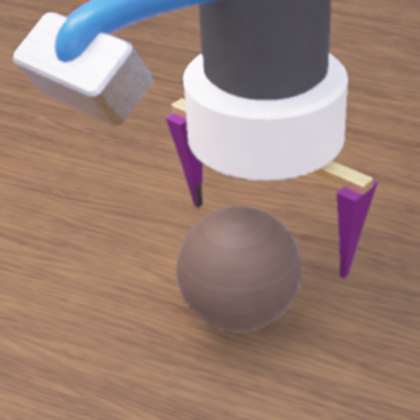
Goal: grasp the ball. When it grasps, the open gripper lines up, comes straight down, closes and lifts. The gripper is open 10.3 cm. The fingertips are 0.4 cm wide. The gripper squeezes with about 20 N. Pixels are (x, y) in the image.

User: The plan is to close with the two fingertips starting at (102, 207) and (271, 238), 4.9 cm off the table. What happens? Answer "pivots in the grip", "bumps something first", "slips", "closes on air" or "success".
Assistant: bumps something first
